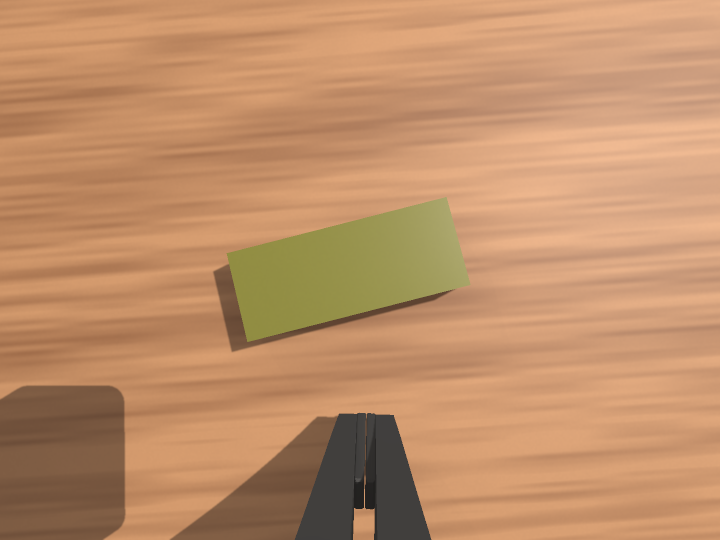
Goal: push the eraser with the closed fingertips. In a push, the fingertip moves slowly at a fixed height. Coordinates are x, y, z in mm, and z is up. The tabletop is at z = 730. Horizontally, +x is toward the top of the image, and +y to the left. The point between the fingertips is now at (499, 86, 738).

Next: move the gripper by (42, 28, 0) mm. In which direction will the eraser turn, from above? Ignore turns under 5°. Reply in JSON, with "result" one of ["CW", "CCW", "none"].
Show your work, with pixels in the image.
The push goes from (366, 425) to (254, 252).
In the image, it goes mostly up.
The center of mass is at (348, 270).
The push's line passes left of the center of mass.
Pushing up, left of the center of mass, turns it clockwise.
Answer: {"result": "CW"}
